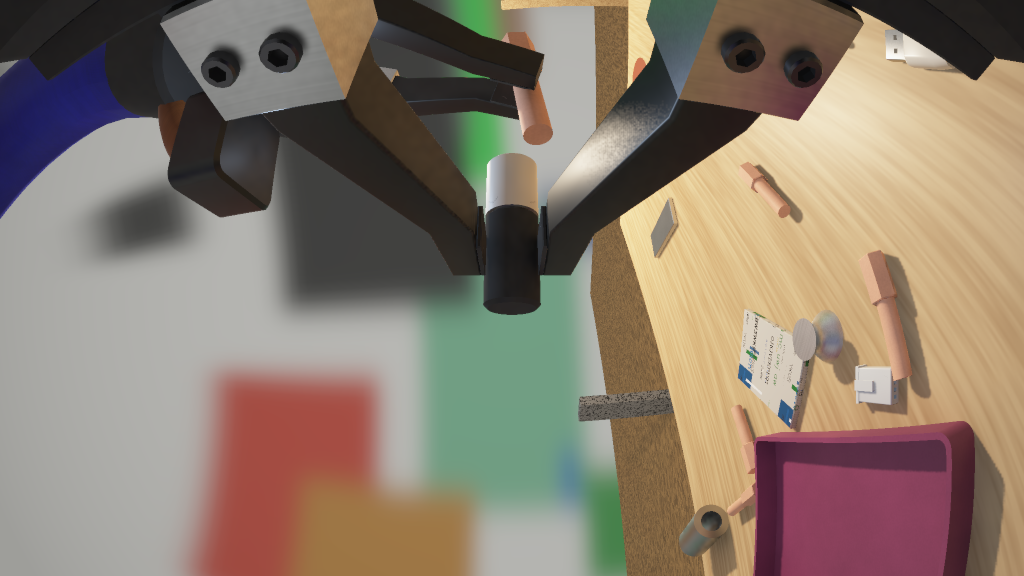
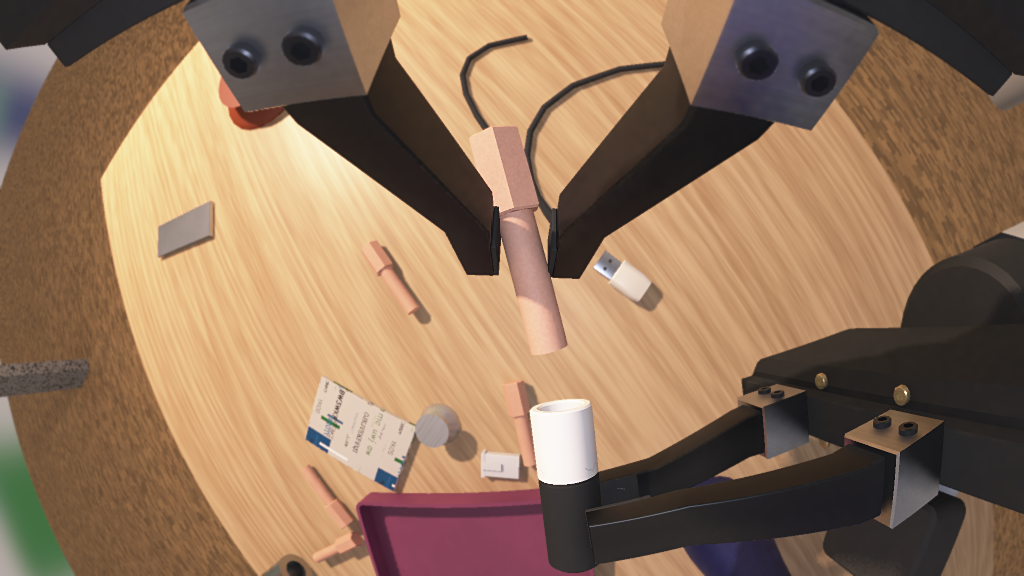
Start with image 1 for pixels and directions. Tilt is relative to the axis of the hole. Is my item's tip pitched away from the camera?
No.
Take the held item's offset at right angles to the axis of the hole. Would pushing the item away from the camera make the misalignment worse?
Yes
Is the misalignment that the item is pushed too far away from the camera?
Yes
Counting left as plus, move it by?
7.4 mm
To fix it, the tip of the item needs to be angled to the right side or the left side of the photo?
It needs to be angled to the left side.
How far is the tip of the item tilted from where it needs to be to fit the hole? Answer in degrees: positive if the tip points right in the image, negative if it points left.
+7°
